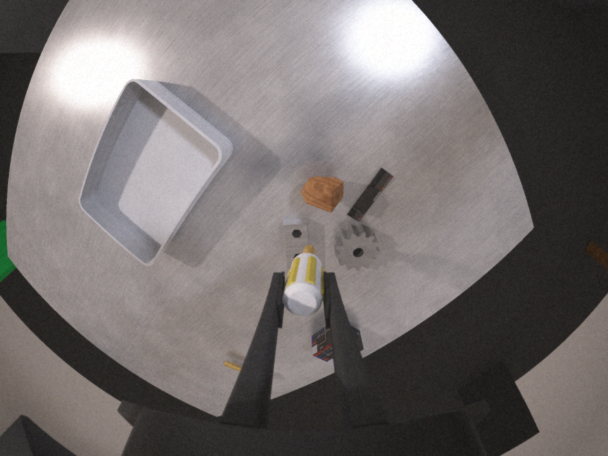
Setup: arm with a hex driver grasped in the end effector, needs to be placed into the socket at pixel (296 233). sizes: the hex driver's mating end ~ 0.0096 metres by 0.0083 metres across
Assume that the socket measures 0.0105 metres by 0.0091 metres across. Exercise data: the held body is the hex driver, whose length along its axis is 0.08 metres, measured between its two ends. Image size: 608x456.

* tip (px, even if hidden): (309,249)
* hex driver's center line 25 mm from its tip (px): (307,261)
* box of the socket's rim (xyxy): [291, 229, 301, 237]
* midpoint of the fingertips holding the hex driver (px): (303,283)
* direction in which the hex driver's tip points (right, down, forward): [0.07, -0.27, 0.96]
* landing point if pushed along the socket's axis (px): (308,226)
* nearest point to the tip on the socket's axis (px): (295,258)
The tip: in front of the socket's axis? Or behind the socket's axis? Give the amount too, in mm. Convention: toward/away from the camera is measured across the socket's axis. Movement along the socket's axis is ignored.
8.3 mm in front
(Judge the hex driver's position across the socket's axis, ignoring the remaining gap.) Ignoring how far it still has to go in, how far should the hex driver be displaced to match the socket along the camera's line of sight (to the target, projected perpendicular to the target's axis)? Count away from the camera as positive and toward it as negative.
+8.3 mm
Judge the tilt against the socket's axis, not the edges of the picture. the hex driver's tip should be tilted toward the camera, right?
yes
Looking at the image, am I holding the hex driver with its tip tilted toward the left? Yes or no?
No
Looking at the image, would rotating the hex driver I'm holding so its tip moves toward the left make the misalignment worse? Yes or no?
No
